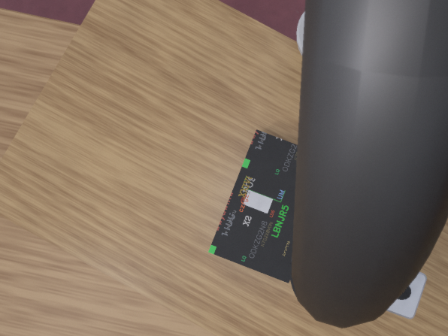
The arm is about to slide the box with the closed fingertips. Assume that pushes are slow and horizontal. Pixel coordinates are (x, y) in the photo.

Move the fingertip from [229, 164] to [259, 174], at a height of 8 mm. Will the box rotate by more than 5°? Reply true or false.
true
